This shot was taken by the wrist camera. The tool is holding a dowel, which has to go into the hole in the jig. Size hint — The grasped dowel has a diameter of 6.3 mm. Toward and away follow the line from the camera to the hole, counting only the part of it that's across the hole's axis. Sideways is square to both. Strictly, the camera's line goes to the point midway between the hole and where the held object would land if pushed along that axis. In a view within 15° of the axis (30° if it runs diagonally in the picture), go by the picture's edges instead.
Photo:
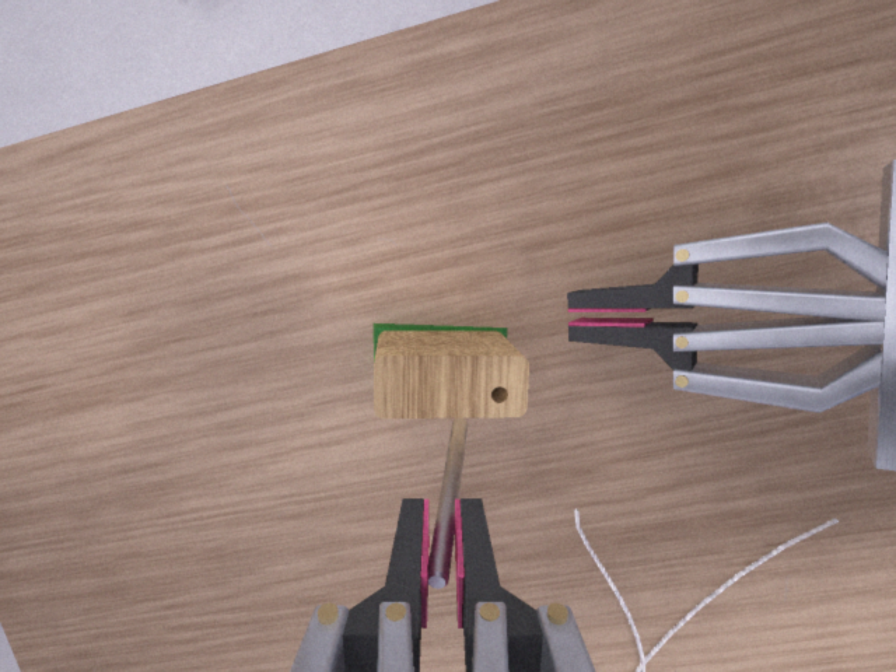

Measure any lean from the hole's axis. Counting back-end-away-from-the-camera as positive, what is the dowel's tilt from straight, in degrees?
8 degrees
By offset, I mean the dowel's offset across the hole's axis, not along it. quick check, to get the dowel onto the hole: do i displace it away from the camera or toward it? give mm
toward the camera, 3.5 mm
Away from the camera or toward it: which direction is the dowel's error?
Away from the camera.
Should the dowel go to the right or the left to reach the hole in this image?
The right
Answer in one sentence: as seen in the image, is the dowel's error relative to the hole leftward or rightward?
Its error is leftward.
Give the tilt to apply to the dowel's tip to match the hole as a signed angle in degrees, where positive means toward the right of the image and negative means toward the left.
-16°
